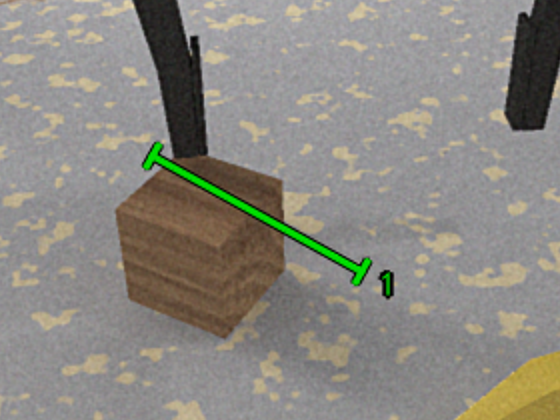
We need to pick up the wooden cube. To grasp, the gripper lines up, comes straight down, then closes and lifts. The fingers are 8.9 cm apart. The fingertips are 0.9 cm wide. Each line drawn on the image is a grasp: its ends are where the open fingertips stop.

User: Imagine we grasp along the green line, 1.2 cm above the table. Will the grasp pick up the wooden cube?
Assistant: No.
